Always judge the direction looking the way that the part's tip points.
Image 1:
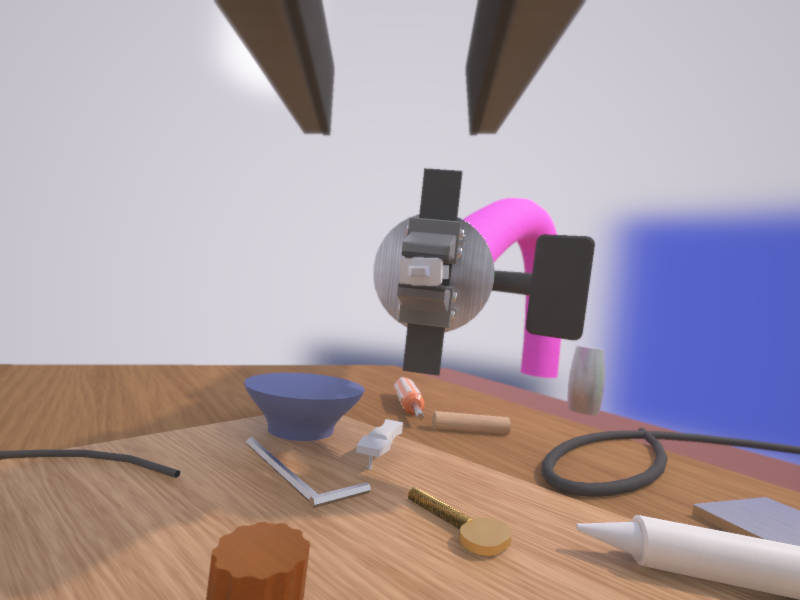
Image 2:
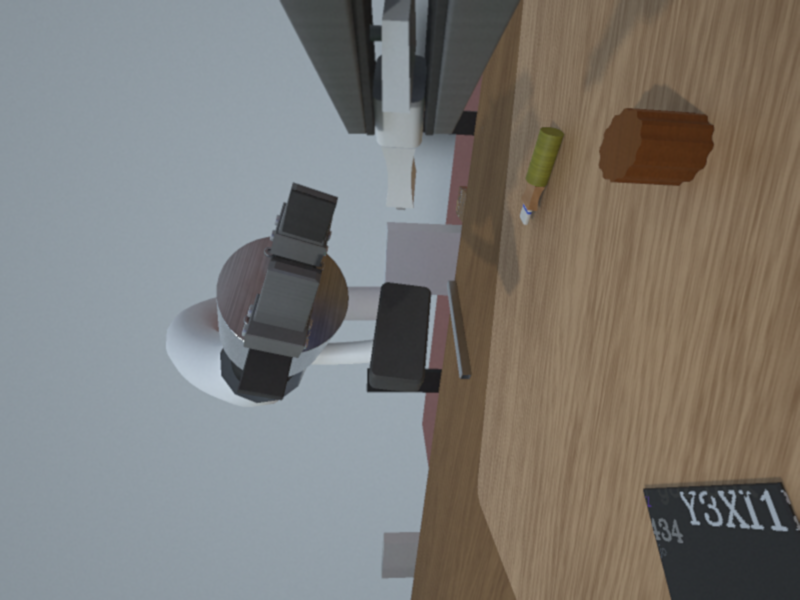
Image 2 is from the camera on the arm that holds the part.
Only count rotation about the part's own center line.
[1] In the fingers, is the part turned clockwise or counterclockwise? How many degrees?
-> clockwise, 5 degrees
